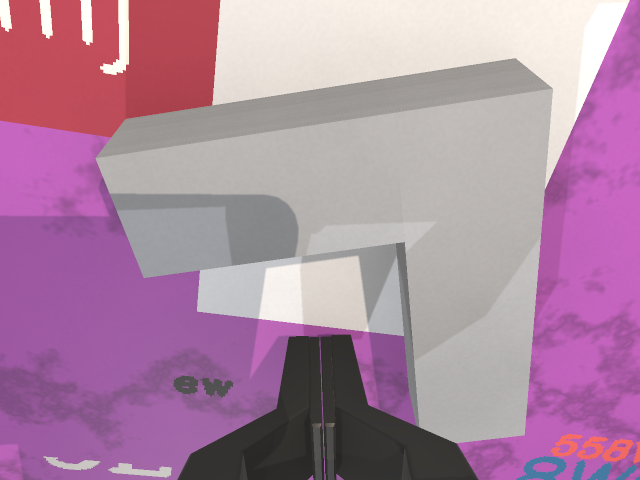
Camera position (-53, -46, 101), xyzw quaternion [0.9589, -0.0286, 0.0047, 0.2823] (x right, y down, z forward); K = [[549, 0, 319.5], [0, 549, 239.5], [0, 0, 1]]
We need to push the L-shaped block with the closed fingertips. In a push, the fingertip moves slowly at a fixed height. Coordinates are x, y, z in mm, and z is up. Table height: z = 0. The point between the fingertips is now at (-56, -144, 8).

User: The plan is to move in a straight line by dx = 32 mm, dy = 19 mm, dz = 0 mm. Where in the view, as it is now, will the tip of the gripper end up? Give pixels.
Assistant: (460, 299)

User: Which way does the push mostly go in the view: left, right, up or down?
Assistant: right

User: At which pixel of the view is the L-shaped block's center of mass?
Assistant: (394, 245)

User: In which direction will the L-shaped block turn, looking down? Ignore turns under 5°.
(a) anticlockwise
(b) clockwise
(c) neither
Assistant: a
